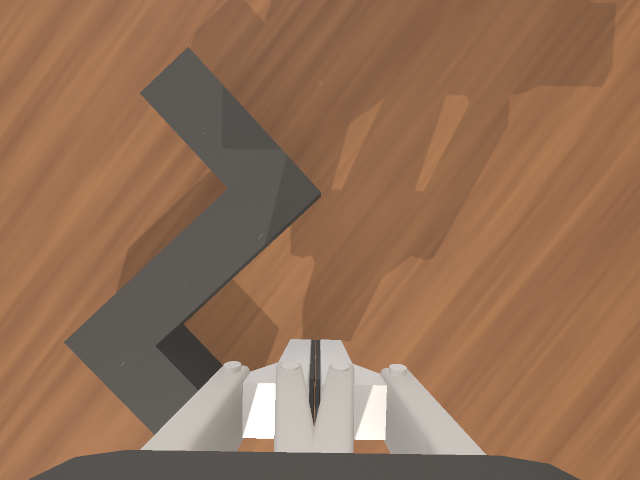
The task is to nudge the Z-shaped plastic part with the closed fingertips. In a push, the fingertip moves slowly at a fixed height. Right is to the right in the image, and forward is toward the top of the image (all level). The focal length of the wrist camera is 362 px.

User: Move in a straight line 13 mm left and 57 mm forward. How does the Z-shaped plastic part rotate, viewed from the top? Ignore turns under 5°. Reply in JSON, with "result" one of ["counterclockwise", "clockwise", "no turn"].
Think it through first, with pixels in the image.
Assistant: The push goes from [315, 359] to [277, 193].
In the image, it goes mostly up.
The center of mass is at [203, 263].
The push's line passes right of the center of mass.
Pushing up, right of the center of mass, turns it counterclockwise.
Answer: {"result": "counterclockwise"}
